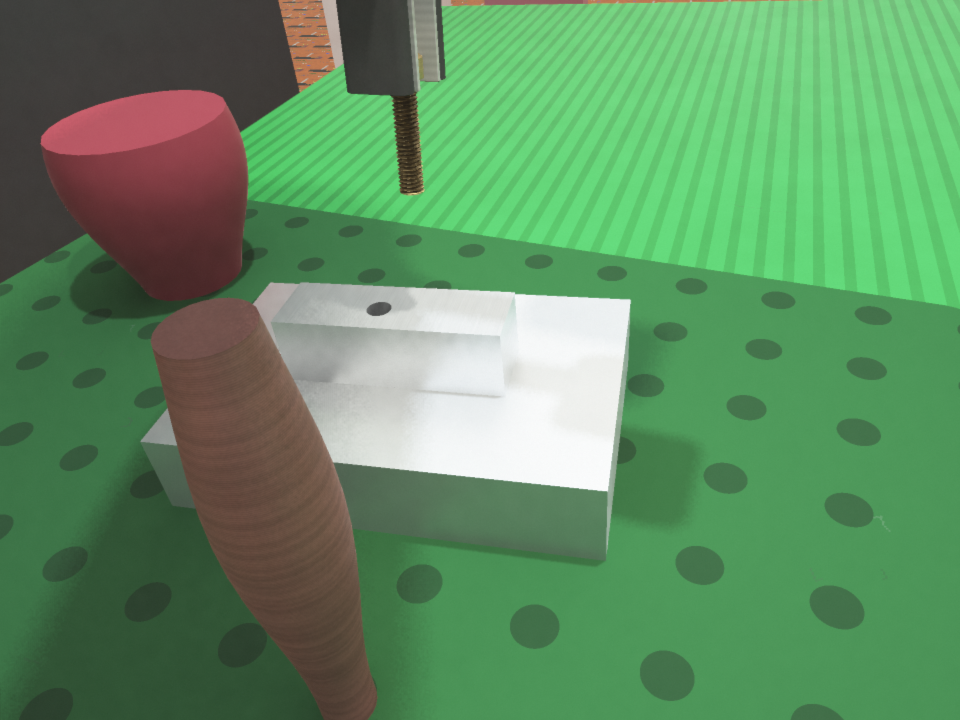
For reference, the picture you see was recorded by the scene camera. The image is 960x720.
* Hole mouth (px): (379, 308)
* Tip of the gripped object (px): (412, 191)
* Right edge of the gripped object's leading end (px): (424, 190)
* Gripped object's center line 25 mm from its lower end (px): (405, 110)
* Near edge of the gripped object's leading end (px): (413, 195)
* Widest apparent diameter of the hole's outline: 26 px
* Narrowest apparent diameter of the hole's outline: 14 px
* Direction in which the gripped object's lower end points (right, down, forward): [0.03, 0.86, 0.50]
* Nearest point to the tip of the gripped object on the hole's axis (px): (353, 185)
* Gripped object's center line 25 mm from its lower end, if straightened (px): (399, 113)
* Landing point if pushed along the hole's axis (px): (431, 317)
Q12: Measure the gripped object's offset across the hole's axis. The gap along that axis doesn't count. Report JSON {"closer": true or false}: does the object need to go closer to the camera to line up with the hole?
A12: {"closer": false}
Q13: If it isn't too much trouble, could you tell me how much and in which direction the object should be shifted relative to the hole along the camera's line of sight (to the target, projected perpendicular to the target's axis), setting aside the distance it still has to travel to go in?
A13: 12 mm away from the camera
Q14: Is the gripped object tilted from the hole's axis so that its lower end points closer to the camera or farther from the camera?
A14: Closer
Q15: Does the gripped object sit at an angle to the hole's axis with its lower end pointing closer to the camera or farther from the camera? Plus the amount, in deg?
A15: Closer, 7 degrees
